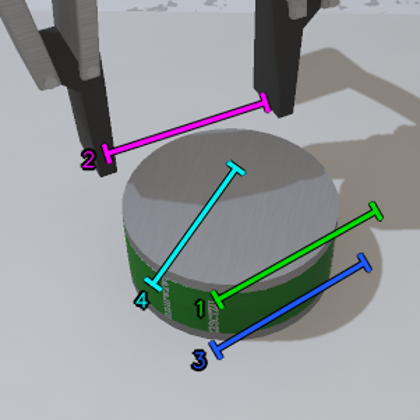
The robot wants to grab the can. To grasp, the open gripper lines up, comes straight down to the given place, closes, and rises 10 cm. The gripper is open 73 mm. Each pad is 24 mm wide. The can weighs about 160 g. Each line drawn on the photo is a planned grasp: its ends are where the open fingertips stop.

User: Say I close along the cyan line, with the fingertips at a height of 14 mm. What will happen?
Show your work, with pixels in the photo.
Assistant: Open fingertips: (153, 284) and (236, 168)
Way in: a finger hits the can at (169, 272).
Answer: A finger hits the can on the way in.
